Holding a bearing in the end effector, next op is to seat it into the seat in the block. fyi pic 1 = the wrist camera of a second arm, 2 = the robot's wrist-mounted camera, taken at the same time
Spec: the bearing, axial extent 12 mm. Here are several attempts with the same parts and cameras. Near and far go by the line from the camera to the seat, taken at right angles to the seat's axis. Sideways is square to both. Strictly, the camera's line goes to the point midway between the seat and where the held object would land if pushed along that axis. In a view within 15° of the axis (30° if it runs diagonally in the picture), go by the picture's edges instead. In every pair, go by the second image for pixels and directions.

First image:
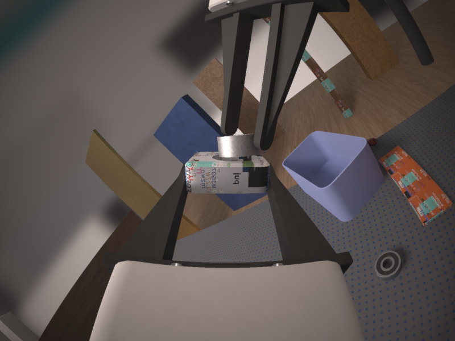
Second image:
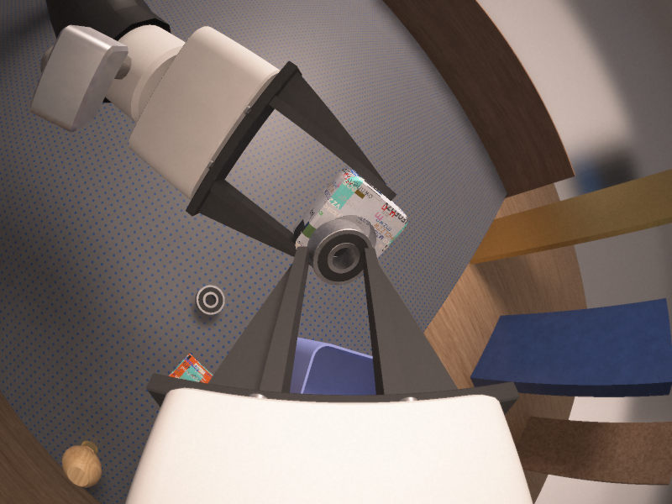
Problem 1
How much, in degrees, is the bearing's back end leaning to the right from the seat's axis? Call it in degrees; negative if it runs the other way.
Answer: 7
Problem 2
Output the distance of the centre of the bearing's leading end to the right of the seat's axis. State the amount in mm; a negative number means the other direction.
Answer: -7
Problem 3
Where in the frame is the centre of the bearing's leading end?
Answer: (336, 247)
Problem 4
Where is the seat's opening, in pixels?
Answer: (348, 243)
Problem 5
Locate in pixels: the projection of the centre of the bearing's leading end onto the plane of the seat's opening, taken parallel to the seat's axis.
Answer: (335, 244)

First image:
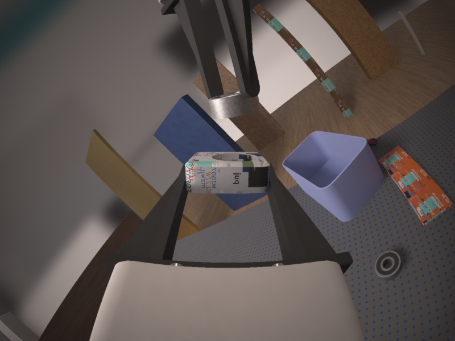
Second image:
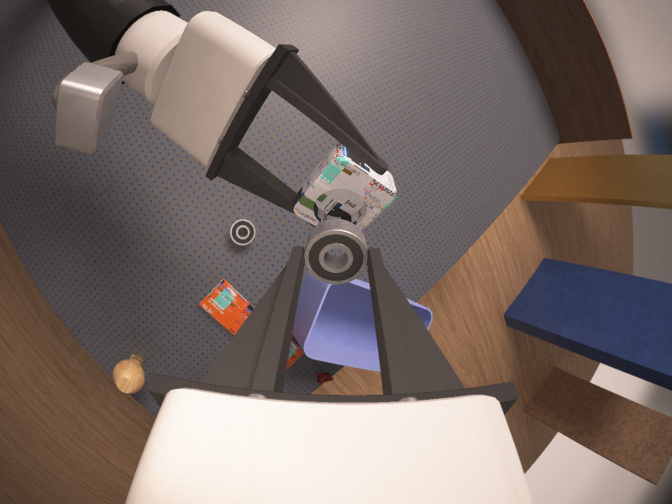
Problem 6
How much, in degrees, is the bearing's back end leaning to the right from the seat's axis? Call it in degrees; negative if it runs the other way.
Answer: -1
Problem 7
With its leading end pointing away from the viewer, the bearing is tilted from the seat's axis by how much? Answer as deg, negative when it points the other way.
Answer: 18
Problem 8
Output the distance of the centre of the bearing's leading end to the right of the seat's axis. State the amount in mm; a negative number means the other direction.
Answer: -2
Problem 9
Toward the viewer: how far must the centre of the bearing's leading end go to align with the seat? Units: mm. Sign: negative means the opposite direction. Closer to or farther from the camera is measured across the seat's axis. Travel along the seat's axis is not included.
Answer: -1
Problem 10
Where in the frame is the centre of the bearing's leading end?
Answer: (336, 246)
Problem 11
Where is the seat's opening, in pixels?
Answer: (340, 210)
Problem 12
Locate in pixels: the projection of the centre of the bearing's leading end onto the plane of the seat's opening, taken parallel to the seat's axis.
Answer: (336, 209)
